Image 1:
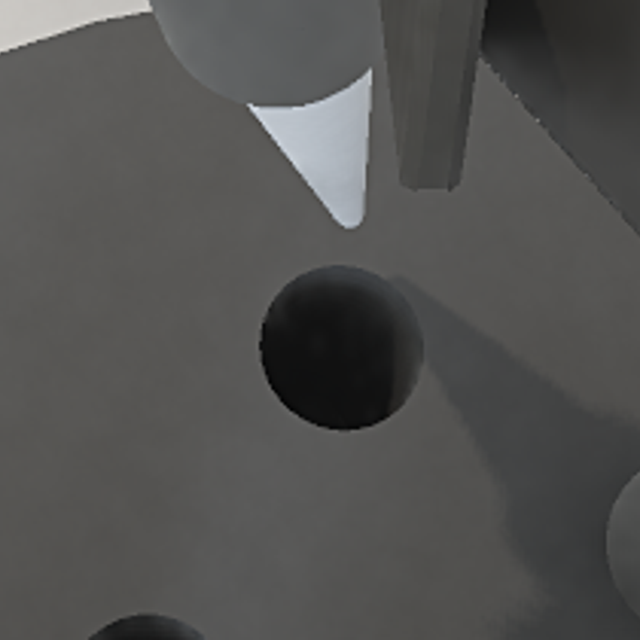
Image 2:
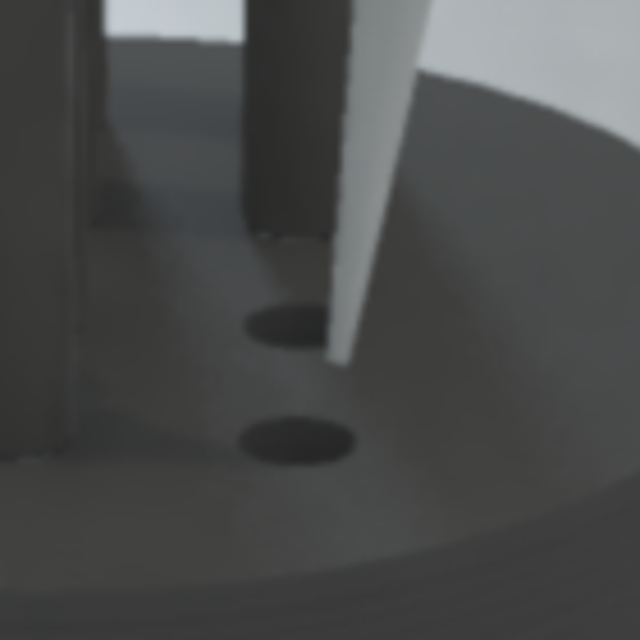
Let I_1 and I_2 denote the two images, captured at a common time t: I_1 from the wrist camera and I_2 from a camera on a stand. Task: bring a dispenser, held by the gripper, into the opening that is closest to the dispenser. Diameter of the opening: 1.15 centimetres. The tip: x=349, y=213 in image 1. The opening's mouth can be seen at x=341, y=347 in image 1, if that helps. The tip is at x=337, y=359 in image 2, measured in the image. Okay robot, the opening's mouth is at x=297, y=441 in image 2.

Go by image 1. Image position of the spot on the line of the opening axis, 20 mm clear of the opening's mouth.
x=370, y=293

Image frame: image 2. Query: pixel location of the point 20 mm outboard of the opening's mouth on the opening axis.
x=298, y=248

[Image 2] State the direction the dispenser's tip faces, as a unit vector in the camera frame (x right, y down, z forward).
[-0.13, 0.94, 0.31]

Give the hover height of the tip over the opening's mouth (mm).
11 mm

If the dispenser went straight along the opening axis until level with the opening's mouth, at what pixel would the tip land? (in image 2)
x=336, y=468

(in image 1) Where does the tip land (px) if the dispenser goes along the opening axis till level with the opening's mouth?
x=334, y=247

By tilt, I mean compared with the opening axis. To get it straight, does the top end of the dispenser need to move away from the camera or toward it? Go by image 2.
Toward

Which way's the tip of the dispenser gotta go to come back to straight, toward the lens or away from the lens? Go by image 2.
Away

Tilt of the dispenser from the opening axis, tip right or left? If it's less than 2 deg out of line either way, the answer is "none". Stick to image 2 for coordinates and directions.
left

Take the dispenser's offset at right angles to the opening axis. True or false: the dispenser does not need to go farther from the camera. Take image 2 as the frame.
False

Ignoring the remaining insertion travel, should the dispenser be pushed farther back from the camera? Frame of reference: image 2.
Yes.
